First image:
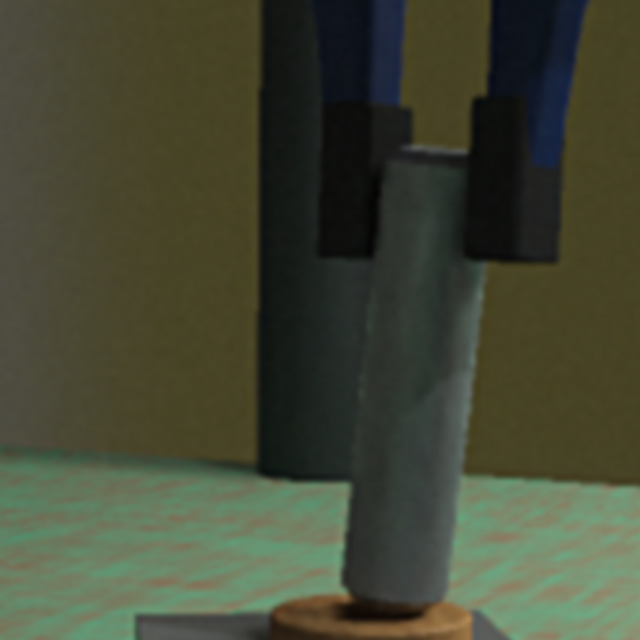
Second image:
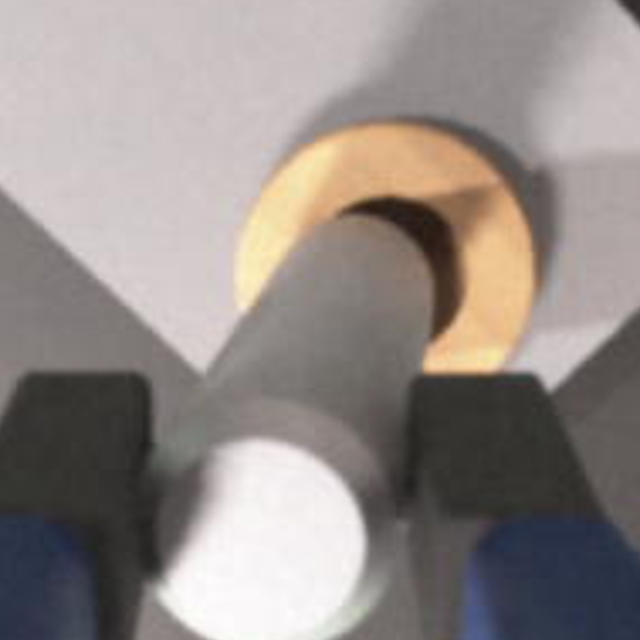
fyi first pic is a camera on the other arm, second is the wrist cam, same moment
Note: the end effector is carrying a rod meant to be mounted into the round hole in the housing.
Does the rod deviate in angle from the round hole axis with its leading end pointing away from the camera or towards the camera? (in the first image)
Away
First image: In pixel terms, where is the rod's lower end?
(392, 600)
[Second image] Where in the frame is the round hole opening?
(386, 278)
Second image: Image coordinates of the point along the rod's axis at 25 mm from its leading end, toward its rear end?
(330, 354)
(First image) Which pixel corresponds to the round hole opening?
(370, 611)
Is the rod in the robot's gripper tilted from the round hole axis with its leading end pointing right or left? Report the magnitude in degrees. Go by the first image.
5° left
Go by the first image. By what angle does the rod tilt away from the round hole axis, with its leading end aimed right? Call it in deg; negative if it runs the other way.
-5
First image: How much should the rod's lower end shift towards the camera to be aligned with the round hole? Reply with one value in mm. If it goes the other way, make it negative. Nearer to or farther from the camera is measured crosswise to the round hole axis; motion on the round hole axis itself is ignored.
-1.2
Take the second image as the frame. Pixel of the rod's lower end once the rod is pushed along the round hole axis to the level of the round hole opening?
(353, 288)
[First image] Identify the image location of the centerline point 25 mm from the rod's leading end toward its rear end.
(409, 442)
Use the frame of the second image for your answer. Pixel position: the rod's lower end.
(354, 292)
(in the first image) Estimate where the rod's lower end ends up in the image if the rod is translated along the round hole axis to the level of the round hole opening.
(392, 613)
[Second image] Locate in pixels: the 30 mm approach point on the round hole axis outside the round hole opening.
(406, 351)
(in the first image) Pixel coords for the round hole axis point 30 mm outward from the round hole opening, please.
(372, 419)
